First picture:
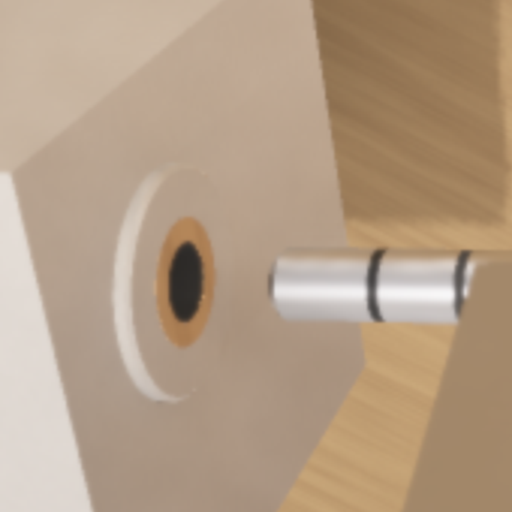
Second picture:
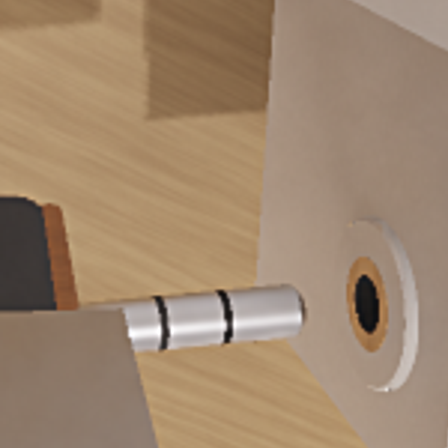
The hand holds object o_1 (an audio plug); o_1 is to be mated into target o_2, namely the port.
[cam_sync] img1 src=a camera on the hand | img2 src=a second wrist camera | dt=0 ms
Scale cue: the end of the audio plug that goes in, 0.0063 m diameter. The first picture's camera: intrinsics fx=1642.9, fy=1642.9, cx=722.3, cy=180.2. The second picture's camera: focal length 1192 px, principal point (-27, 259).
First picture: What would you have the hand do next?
It's lined up and straight, so guide it straight in.
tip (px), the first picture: (278, 283)
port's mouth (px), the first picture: (186, 282)
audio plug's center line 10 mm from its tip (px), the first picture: (389, 285)
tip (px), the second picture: (298, 309)
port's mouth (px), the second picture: (366, 304)
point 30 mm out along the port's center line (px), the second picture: (118, 326)
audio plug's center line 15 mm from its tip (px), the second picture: (174, 321)
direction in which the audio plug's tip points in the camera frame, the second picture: [0.99, -0.09, 0.09]
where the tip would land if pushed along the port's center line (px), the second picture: (366, 303)
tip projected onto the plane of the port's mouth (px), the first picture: (186, 280)
